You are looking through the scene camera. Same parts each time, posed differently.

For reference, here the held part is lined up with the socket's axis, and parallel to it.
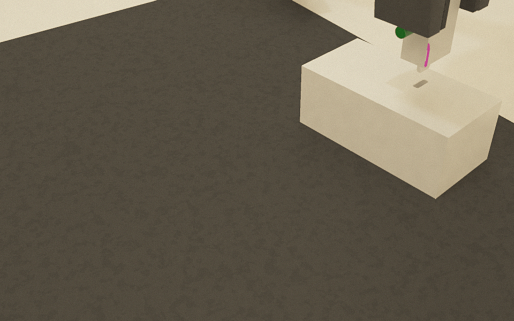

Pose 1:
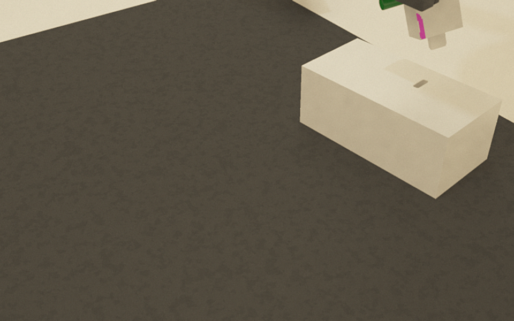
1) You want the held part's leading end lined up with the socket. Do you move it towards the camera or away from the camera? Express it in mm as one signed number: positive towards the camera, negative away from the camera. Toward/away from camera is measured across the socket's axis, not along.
4.0

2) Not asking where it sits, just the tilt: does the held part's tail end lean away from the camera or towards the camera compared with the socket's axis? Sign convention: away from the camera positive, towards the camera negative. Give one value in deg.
11.8
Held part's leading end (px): [438, 47]
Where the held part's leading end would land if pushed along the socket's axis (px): [432, 78]

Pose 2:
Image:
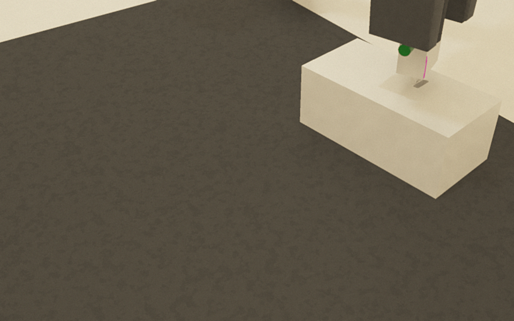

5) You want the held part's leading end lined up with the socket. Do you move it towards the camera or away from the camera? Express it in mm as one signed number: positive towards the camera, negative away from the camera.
1.2

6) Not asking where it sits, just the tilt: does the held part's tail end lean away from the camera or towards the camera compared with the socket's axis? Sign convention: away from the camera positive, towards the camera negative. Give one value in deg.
-1.0
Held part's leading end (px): [415, 80]
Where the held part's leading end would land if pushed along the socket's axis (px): [414, 80]

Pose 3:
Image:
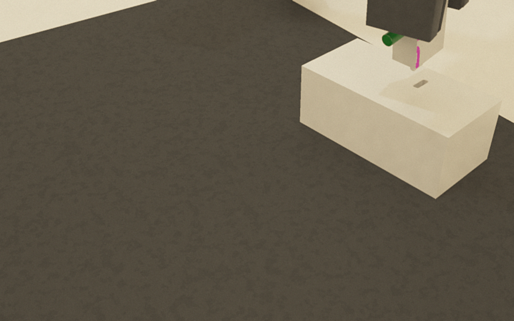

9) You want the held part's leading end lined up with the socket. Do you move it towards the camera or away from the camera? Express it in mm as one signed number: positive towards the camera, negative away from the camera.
-0.6

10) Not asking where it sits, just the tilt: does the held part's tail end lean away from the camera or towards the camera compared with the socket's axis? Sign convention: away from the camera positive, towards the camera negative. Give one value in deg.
-7.7
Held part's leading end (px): [416, 67]
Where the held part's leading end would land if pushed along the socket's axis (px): [414, 83]

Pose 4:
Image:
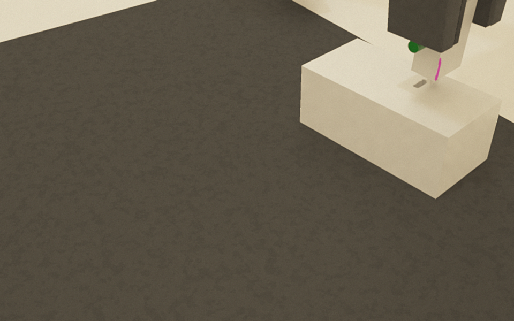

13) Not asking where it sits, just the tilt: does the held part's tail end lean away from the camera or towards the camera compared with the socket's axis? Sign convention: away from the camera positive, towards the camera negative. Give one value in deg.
-1.0
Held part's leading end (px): [432, 82]
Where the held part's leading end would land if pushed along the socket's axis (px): [432, 84]
